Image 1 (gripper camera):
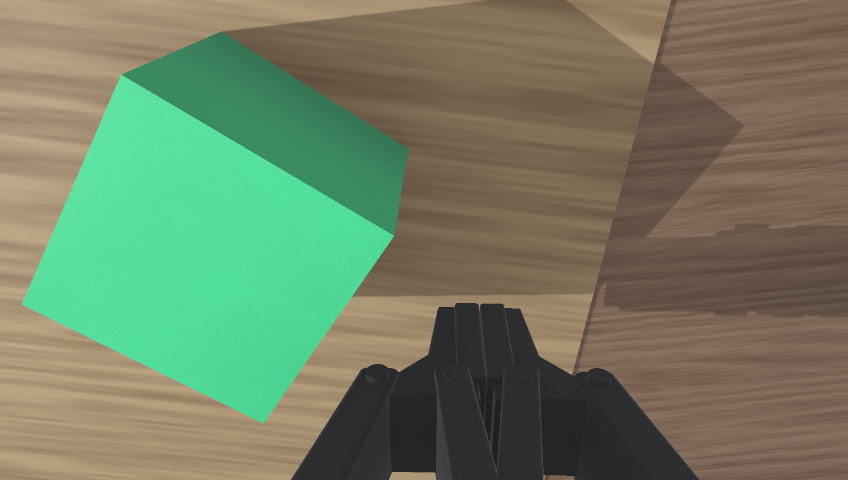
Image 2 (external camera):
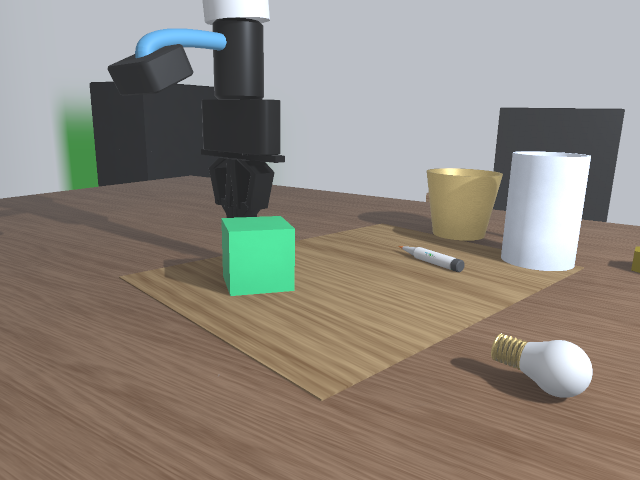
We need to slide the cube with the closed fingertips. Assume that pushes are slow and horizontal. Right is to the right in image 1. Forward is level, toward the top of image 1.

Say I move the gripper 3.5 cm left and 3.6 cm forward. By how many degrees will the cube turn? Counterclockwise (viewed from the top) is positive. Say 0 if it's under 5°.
31

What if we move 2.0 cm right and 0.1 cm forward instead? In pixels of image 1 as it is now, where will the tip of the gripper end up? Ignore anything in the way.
(561, 339)

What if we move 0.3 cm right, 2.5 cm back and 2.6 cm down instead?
(481, 361)

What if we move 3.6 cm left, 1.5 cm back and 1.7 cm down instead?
(344, 350)
